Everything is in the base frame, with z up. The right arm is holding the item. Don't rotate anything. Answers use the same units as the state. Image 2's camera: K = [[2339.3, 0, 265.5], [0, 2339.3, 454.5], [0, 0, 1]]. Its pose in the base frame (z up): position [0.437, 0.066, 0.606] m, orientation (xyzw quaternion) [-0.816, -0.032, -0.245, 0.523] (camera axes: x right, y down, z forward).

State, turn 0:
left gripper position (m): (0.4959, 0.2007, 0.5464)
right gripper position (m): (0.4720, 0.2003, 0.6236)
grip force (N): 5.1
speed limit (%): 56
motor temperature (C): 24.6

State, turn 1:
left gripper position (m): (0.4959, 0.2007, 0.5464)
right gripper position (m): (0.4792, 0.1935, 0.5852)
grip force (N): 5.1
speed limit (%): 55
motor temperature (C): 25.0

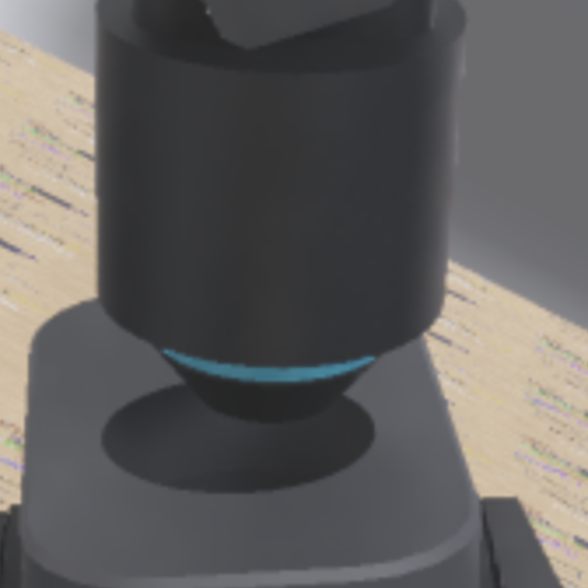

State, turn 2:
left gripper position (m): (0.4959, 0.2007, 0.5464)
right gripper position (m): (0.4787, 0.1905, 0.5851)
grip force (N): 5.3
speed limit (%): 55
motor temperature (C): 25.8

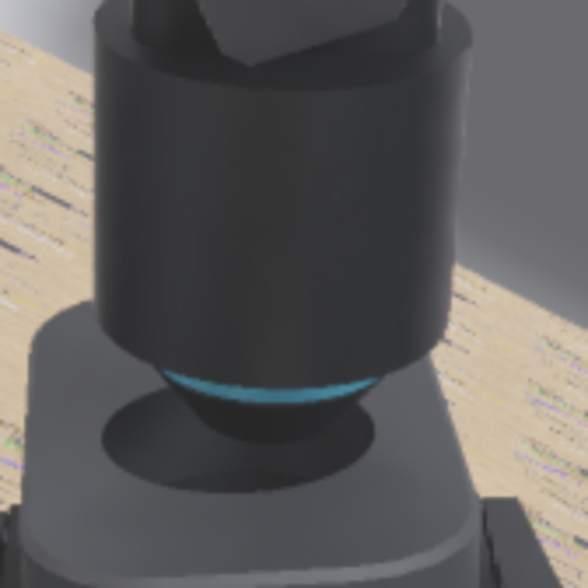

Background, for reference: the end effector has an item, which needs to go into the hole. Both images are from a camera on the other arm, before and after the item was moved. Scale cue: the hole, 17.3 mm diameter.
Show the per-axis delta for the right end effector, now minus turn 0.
(0.0067, -0.0098, -0.0385)
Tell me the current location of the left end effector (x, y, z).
(0.4959, 0.2007, 0.5464)
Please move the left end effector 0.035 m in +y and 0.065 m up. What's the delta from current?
(0.0000, 0.0350, 0.0650)
